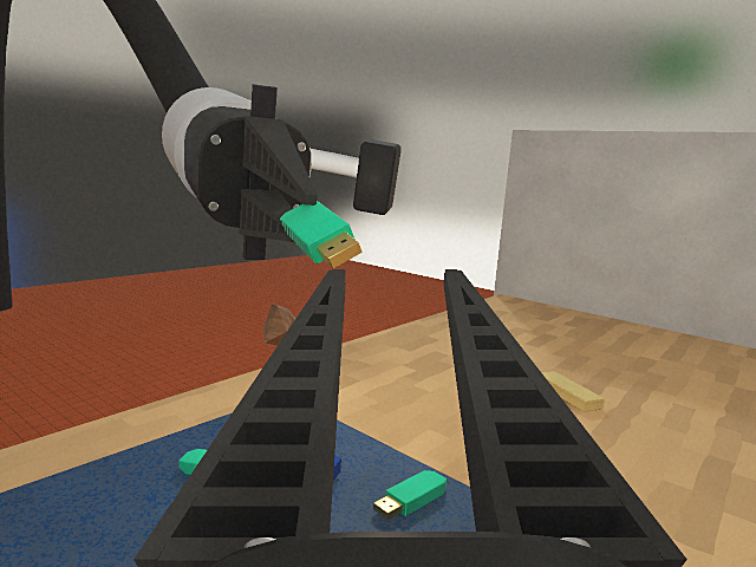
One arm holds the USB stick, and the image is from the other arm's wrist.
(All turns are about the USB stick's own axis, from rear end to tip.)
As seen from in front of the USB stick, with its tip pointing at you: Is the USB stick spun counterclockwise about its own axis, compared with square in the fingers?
yes
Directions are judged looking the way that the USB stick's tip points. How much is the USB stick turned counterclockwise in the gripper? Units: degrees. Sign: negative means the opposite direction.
-29
